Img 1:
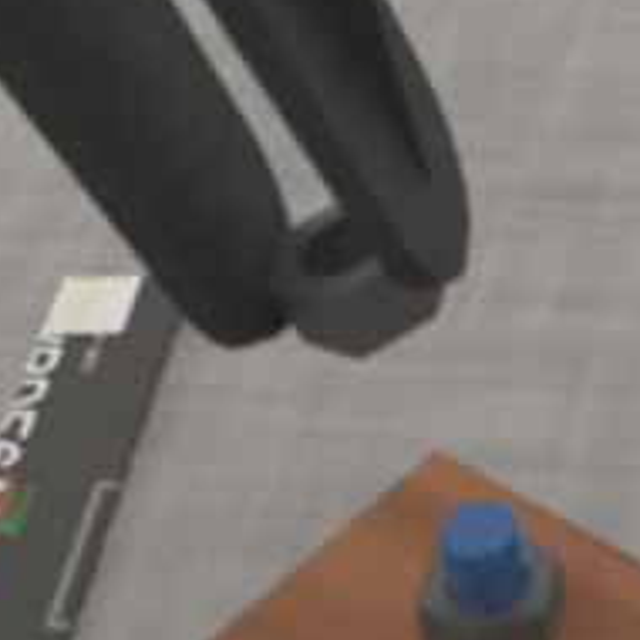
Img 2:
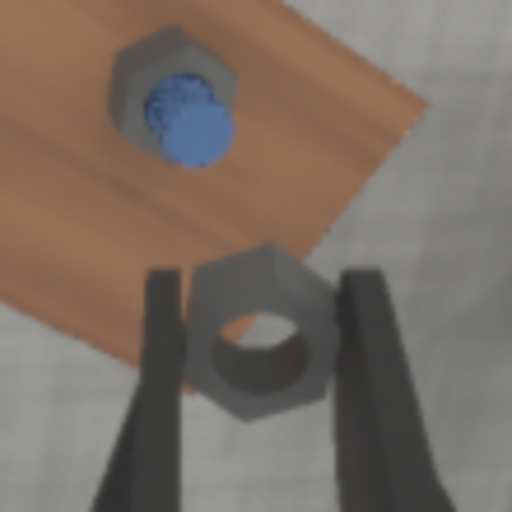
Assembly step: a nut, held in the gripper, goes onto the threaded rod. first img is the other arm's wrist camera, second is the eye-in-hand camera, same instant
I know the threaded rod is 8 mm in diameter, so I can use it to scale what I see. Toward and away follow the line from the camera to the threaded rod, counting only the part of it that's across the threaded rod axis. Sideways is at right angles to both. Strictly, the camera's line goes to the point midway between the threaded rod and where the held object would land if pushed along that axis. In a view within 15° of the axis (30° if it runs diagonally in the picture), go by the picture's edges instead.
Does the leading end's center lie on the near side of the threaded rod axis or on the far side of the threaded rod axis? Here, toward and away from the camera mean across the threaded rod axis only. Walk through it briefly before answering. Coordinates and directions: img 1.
Img 1: leading end at (381, 302), threaded rod at (477, 526)
Img 2: leading end at (257, 309), threaded rod at (200, 136)
Let g be the gap along the axis, d the offset away from img 1's camera, and s the offset to the right in img 1
s ≈ -4.5 mm
In img 1 it looks 20.1 mm out along the axis: 0.7 g + 0.71 d + 0.01 s = 20.1
In img 2 it looks 15.6 mm out along the axis: 0.55 g - 0.79 d + 0.26 s = 15.6
Solving: g = 29.5 mm, d = -0.7 mm
Final answer: Near side

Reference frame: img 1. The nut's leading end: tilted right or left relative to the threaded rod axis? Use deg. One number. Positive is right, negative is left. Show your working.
Leading end at (381, 302)
10 mm back along its center line: (326, 214)
If it were straight, that would be at (361, 207)
The difference has a component of 36.5 px left
At about 12.44 px/mm, that's 36.5 / 12.44 = 2.9 mm
Its back end leans asin(2.9 / 10) = 17° that way, so its leading end points right
Final answer: 17

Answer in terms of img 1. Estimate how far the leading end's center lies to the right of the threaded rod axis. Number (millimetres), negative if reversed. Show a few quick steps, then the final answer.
Leading end at (381, 302), threaded rod at (477, 526)
Gap along the axis ≈ 29.5 mm
Pushed straight on, it lands at (432, 541)
Its miss has a component of 47.8 px left
Scale that way ≈ 10.67 px/mm
Offset = 47.8 / 10.67 = 4.5 mm
Final answer: -4.5
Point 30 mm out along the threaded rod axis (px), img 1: (432, 282)
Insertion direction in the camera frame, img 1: [0.07, 0.73, 0.68]
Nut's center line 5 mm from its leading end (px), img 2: (259, 342)
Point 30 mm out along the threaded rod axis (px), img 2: (303, 288)
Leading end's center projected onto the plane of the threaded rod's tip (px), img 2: (162, 156)
